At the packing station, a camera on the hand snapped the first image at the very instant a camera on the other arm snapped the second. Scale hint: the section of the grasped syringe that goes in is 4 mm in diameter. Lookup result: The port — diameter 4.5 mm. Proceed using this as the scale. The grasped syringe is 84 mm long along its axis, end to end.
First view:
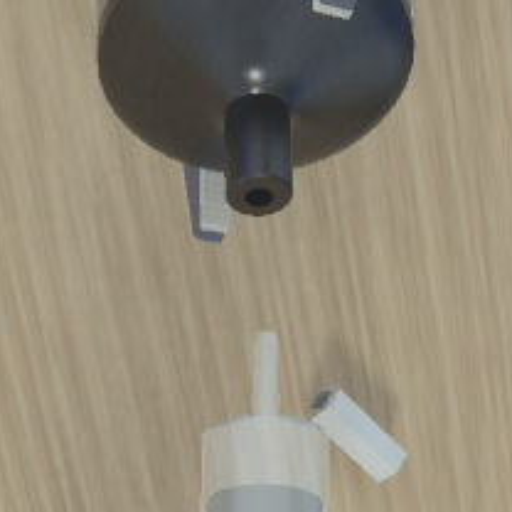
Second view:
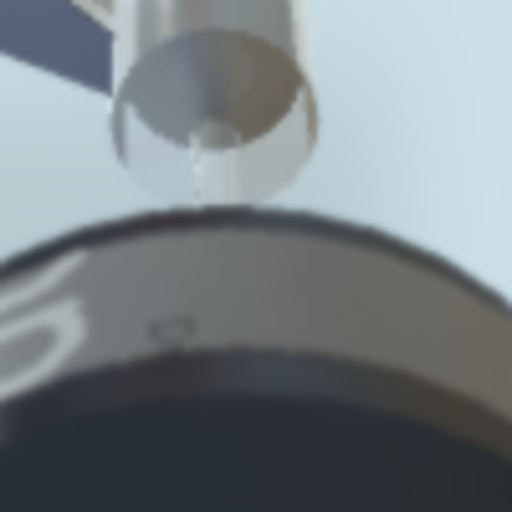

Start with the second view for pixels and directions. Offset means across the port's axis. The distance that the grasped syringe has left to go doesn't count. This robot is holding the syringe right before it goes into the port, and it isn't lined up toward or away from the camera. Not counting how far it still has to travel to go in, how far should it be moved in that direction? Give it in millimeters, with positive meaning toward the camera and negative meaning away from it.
+1.2 mm
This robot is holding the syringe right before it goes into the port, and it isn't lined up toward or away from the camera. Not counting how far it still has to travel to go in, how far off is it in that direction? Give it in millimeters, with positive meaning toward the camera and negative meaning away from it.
-1.2 mm
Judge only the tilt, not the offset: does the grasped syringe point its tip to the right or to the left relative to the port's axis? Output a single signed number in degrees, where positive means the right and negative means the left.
-1
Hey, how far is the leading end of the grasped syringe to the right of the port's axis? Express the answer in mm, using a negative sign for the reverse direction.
1.5
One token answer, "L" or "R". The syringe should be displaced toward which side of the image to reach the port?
L
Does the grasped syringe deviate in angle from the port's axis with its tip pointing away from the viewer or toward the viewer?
away
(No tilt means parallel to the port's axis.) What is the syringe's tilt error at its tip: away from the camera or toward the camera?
The tip is off by 2° away from the camera.
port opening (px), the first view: (259, 197)
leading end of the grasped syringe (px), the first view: (266, 336)
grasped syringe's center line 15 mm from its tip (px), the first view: (265, 431)
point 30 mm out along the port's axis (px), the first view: (264, 380)
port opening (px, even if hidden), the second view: (207, 358)
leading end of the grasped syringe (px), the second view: (218, 221)
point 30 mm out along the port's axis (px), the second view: (196, 163)
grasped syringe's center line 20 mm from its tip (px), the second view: (213, 103)
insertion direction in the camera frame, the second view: [0.00, 0.56, -0.83]
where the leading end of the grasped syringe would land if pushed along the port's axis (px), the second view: (228, 371)
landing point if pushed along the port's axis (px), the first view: (262, 204)
